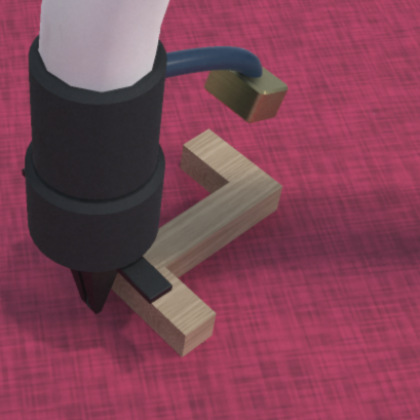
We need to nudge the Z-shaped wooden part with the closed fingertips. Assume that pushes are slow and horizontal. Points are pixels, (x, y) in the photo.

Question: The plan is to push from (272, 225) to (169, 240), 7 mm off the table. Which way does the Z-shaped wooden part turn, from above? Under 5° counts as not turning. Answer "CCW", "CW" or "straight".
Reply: CCW
